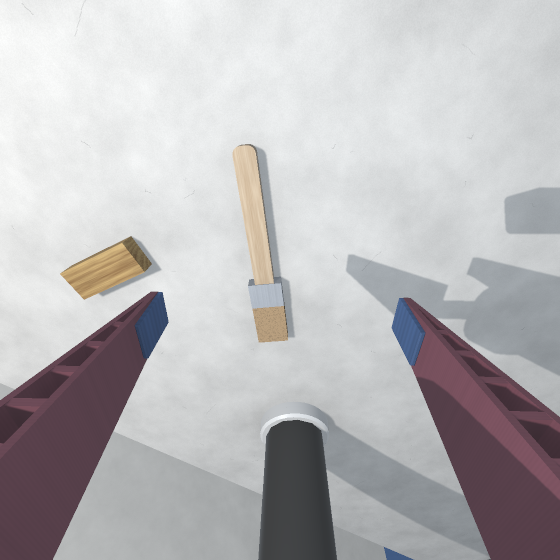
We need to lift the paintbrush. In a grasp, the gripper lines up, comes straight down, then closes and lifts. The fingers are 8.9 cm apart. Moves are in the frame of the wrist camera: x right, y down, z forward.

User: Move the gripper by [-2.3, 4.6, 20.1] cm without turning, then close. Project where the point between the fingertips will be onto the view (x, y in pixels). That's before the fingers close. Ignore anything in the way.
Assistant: [258, 333]

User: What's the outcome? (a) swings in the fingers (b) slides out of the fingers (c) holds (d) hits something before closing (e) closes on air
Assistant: c
